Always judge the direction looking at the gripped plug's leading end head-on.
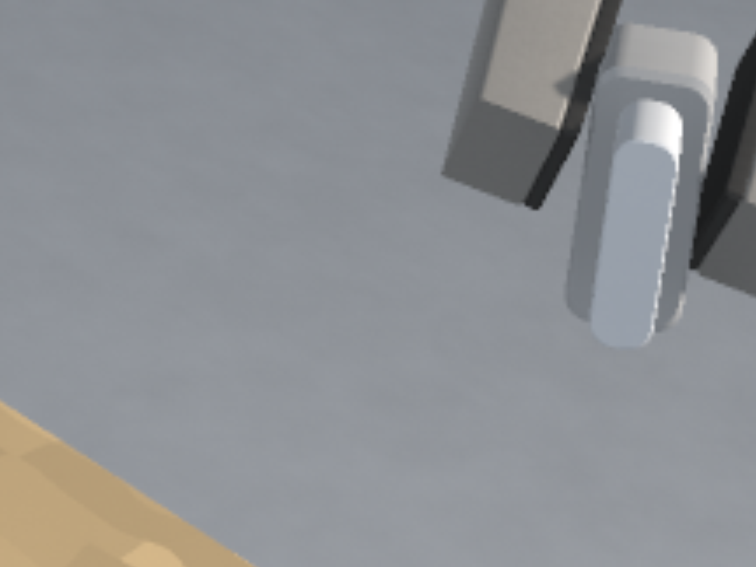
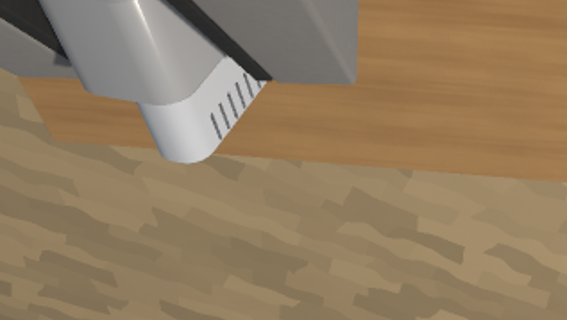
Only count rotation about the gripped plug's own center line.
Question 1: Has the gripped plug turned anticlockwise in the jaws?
yes
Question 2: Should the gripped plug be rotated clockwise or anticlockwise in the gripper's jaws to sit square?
clockwise
